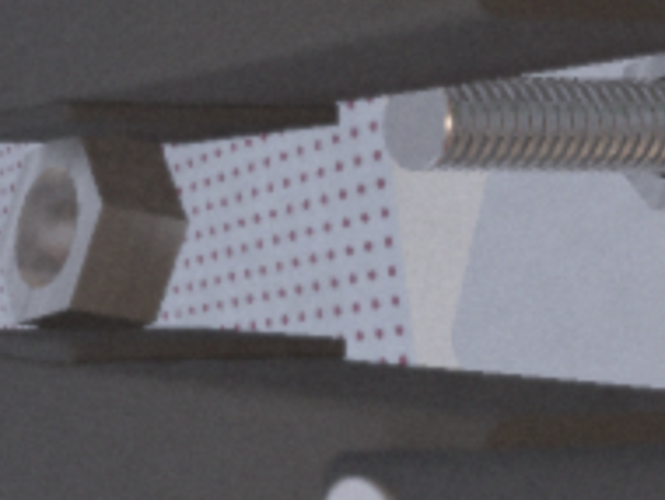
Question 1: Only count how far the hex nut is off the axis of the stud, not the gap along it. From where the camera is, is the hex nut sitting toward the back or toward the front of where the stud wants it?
front

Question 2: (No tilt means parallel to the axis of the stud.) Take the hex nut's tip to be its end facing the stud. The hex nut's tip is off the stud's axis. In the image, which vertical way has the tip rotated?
Down

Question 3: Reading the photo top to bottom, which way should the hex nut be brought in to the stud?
Toward the top

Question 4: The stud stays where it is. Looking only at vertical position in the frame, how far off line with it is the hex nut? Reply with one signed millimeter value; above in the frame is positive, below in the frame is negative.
-9.2 mm
